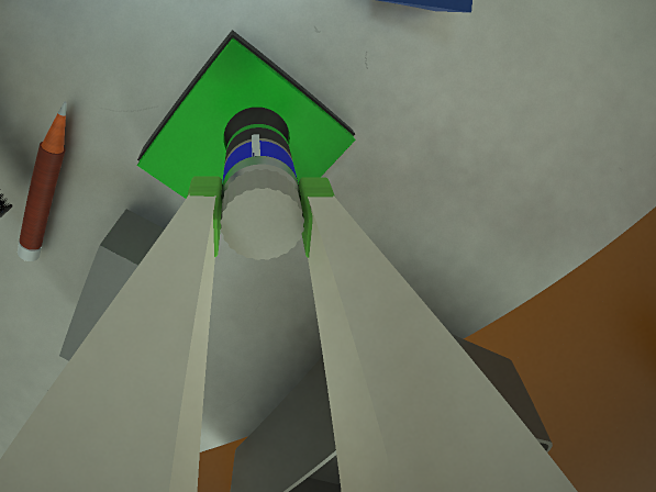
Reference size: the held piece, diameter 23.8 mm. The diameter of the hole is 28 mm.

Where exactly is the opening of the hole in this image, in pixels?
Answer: (256, 138)
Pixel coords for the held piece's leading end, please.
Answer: (257, 152)
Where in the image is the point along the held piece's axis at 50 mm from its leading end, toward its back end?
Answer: (262, 219)
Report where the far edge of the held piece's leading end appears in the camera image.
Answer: (259, 176)
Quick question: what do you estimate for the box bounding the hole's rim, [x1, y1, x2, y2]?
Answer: [223, 106, 289, 169]
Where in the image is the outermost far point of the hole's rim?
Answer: (258, 169)
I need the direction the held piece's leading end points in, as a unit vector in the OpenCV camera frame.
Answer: [-0.01, -0.47, 0.89]
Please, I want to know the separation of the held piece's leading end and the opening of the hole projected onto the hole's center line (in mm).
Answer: 19.9 mm
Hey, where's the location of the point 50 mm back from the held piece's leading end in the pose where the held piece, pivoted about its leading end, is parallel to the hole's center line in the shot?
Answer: (261, 219)
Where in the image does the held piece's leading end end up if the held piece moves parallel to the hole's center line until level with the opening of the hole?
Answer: (257, 134)
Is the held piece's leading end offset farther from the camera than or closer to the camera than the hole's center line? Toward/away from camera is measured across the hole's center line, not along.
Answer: Closer
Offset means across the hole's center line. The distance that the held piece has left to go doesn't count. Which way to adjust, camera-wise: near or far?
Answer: Far.
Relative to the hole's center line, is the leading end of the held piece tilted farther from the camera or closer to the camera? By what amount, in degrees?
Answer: 0°
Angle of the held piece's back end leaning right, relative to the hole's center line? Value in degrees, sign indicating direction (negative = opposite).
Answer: 0
